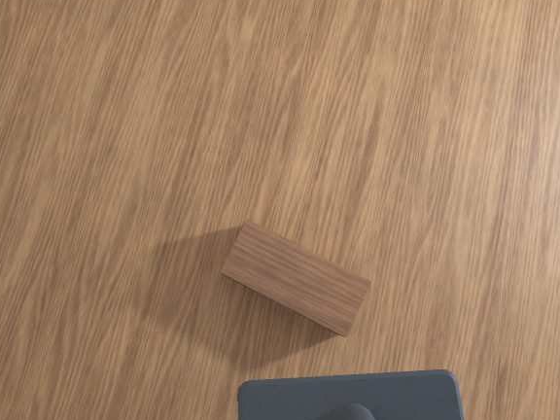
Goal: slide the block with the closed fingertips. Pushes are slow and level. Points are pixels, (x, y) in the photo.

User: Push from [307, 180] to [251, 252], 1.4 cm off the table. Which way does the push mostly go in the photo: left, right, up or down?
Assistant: down

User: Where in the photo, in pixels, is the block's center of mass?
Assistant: [293, 277]

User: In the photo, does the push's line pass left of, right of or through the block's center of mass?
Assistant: Left of it

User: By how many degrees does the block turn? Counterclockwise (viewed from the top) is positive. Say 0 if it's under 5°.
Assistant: 25
